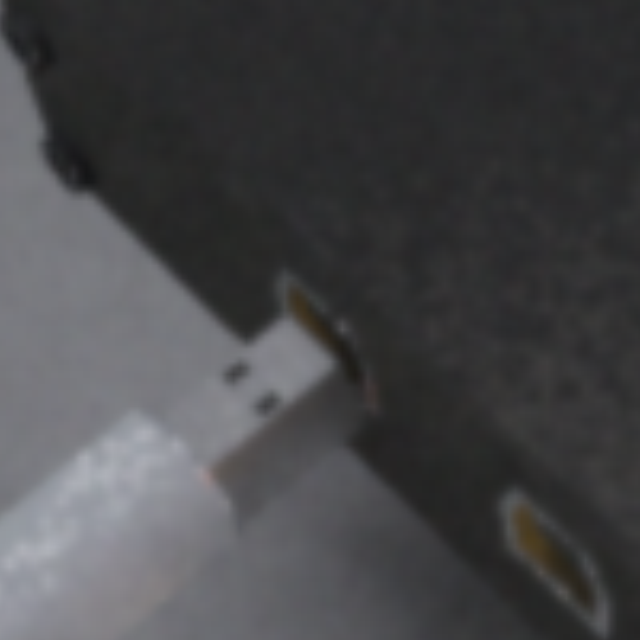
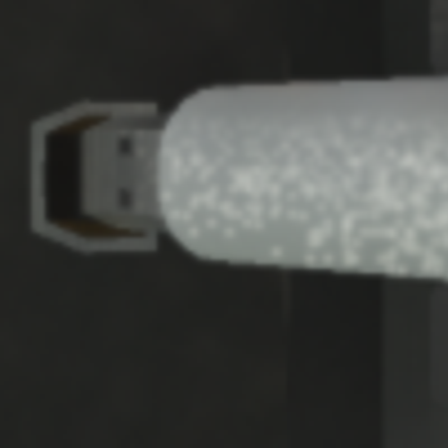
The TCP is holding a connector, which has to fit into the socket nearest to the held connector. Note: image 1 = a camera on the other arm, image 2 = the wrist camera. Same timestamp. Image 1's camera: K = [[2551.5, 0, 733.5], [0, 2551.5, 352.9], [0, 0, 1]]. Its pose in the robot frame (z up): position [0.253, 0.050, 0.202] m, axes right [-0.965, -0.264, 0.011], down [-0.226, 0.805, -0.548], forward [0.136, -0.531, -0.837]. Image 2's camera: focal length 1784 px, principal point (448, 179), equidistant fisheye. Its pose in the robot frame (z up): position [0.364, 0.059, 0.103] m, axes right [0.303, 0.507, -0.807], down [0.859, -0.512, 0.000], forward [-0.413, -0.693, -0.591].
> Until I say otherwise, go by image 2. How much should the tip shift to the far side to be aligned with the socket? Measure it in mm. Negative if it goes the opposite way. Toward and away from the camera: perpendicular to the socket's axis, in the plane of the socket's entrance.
-2.1
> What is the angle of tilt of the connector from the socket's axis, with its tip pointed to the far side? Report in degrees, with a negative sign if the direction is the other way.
-7
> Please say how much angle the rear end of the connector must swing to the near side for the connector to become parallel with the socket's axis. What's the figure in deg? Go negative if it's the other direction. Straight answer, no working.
+7
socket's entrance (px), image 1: (325, 337)
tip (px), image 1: (326, 361)
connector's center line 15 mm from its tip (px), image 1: (160, 496)
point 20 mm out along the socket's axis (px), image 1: (95, 506)
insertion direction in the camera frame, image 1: [0.72, -0.58, 0.39]
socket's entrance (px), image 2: (95, 176)
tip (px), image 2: (125, 171)
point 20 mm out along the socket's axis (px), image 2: (234, 176)
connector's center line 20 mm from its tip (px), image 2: (300, 175)
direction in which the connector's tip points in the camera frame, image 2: [-0.68, -0.01, 0.73]
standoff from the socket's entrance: 0.6 mm
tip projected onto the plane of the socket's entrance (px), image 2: (122, 171)
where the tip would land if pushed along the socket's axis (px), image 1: (332, 357)
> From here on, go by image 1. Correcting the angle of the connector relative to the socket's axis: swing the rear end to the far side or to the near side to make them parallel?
near side
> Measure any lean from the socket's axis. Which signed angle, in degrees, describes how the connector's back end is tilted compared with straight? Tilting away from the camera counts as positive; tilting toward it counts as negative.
+6°
